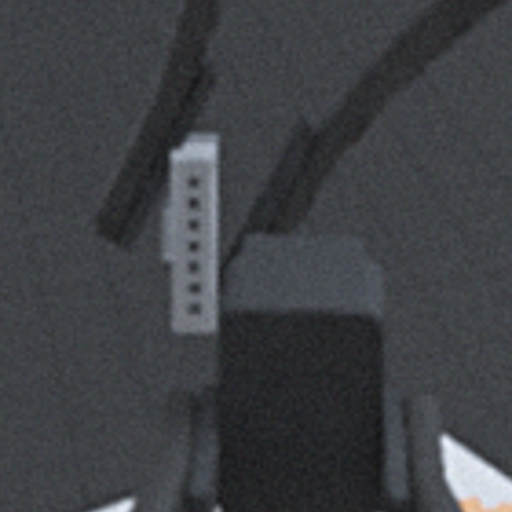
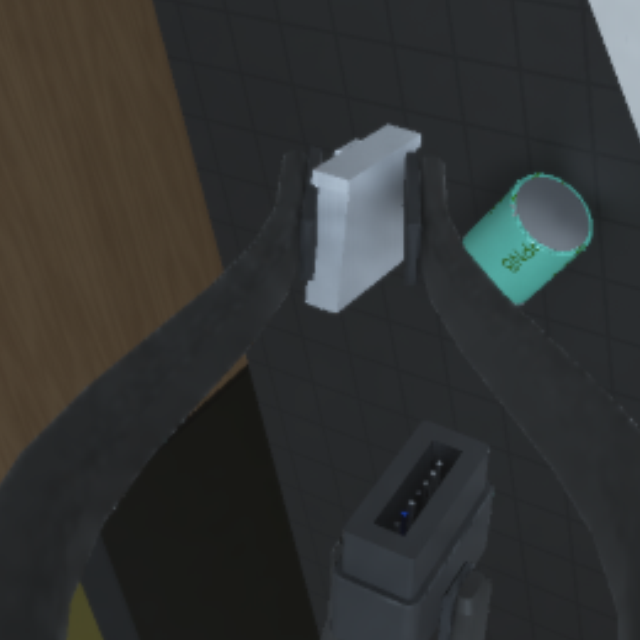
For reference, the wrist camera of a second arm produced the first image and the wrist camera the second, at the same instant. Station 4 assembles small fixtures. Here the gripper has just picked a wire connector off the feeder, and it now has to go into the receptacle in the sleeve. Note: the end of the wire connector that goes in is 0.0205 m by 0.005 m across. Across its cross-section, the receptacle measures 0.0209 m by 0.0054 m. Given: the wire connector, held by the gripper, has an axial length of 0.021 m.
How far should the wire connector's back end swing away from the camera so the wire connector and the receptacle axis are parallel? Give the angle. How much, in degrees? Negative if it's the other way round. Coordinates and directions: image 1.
-11
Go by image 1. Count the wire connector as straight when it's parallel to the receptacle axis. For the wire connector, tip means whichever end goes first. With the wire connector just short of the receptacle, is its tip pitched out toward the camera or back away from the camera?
Out toward the camera
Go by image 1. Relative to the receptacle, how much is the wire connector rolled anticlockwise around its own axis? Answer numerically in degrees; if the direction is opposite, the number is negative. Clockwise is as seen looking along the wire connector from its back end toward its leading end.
0
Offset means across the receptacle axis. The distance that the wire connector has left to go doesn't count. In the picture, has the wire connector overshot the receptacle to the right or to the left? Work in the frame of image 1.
It has overshot to the left.
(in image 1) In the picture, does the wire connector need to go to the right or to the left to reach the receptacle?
It needs to go to the right.
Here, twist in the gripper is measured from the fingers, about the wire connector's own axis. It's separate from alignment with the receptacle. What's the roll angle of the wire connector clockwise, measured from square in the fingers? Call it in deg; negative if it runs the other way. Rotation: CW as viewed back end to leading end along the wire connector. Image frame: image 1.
27
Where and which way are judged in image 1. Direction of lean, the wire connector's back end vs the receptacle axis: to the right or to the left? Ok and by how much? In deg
left, 2°
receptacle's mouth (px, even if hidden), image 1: (301, 363)
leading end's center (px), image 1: (194, 246)
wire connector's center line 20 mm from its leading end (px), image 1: (195, 223)
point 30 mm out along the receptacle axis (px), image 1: (303, 264)
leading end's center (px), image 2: (355, 282)
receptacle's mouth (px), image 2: (419, 486)
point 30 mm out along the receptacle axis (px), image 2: (432, 341)
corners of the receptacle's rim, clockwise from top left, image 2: (433, 439), (463, 451), (404, 536), (372, 523)
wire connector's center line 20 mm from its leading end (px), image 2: (368, 155)
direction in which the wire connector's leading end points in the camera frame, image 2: [-0.12, 0.89, 0.44]
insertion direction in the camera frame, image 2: [-0.08, 0.79, 0.60]
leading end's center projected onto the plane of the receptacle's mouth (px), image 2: (348, 456)
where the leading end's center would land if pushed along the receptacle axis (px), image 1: (176, 362)
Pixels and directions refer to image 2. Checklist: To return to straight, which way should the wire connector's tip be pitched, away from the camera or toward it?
The tip should be pitched 11° away from the camera.
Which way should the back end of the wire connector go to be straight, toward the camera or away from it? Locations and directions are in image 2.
Toward the camera, by 11°.
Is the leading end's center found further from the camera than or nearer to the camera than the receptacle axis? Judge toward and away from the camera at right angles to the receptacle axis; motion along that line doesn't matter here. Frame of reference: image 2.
further
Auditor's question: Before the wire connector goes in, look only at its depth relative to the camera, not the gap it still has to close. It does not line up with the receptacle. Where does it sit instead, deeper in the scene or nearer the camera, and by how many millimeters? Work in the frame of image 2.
Deeper in the scene, 5.6 mm
